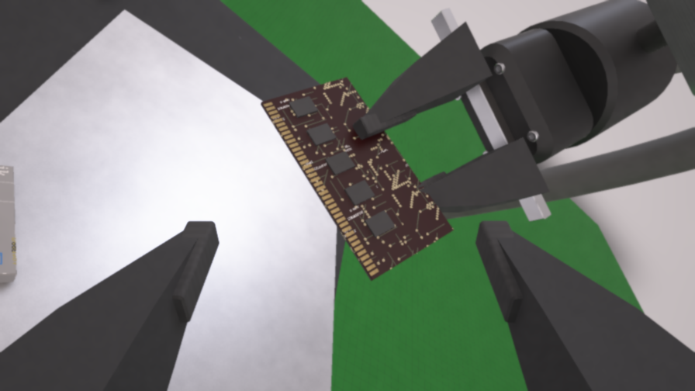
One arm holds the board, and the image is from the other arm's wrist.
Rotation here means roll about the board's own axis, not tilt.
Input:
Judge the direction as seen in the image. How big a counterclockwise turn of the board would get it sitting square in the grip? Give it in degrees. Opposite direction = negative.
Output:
-14.3
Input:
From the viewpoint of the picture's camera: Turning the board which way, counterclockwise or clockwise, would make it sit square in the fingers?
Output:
clockwise
